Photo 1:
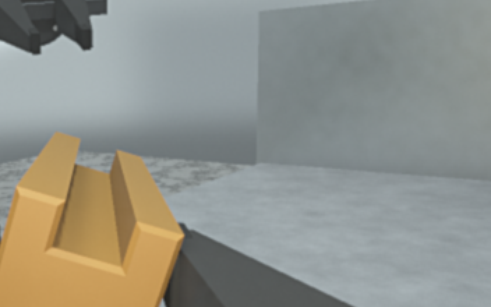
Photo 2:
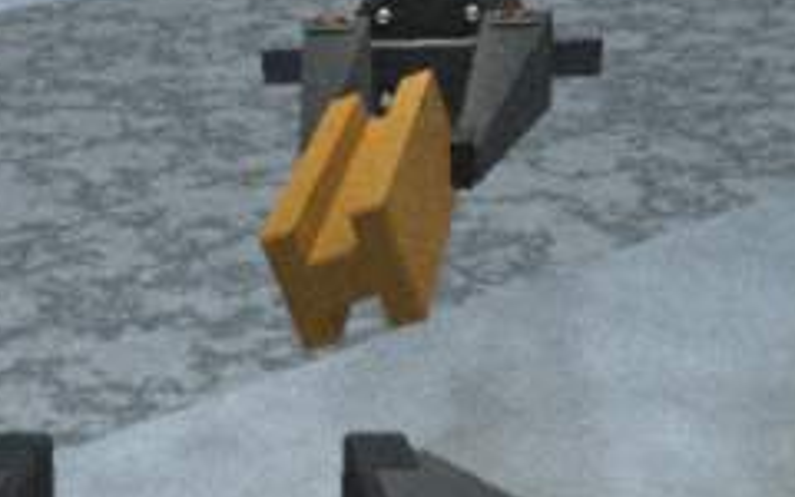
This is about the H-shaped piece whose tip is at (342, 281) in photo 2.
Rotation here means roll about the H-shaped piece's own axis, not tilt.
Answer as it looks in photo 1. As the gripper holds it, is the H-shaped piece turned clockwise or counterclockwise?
clockwise

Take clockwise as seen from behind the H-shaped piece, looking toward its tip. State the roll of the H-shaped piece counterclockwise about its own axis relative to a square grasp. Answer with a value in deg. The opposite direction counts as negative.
-17

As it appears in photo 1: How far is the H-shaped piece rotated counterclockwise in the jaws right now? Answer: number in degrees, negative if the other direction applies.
-17

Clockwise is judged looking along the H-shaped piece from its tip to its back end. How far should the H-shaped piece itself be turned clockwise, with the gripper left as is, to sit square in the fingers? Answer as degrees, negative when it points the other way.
+17
